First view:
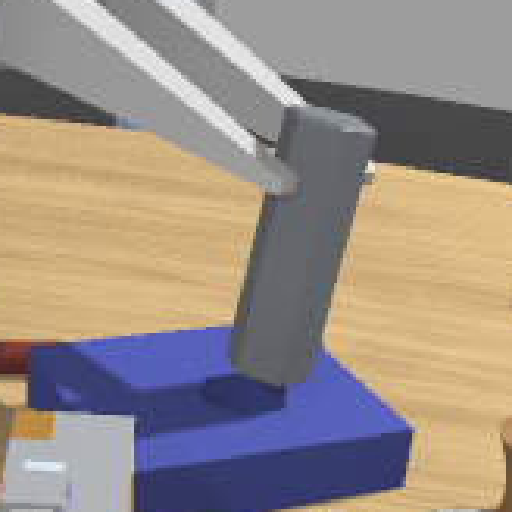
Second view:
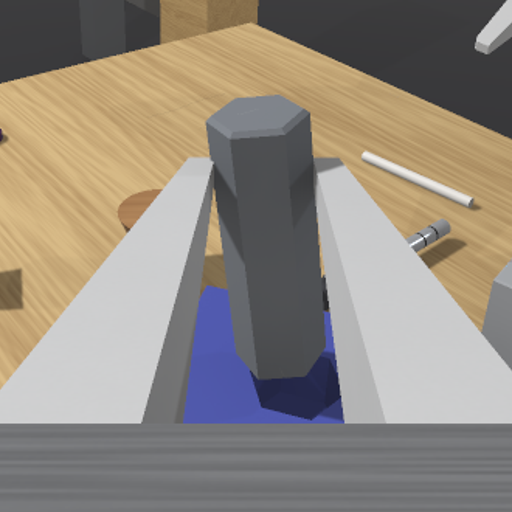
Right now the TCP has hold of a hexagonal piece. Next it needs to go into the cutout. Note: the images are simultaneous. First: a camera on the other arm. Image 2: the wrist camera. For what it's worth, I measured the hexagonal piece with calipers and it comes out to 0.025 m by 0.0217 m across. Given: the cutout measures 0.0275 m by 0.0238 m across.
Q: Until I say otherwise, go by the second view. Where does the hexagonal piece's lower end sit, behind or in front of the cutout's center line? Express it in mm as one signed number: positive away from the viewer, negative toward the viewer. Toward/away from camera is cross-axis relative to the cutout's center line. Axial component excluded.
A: 2.8
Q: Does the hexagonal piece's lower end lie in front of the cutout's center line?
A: no
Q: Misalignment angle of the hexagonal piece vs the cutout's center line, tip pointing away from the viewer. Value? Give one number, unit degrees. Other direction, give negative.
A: -1.2
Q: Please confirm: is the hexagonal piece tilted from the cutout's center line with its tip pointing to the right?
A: yes
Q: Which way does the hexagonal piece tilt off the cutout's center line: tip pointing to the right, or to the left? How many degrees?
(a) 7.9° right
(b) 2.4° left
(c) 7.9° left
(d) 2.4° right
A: a
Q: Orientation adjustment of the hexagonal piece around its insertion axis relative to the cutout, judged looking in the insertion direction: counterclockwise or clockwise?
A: clockwise
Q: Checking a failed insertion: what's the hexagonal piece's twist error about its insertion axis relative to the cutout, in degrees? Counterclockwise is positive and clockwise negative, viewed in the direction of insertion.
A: 16.0°
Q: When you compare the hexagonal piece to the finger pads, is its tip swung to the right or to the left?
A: right
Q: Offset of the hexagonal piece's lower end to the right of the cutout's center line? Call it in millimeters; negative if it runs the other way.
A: -5.0
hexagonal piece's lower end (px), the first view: (266, 370)
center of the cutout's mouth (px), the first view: (243, 393)
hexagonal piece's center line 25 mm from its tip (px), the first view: (287, 287)
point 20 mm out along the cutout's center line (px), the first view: (251, 328)
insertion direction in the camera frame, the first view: [-0.10, 0.86, 0.50]
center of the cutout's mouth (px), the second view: (296, 381)
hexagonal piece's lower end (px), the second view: (281, 353)
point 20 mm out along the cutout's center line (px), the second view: (301, 326)
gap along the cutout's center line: 7.3 mm
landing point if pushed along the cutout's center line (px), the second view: (279, 372)
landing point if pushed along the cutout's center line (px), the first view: (263, 394)
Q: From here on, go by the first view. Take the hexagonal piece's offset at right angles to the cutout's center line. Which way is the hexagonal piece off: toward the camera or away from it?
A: Away from the camera, 1.1 mm.
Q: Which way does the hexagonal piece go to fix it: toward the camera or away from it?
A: Toward the camera, 1.1 mm.
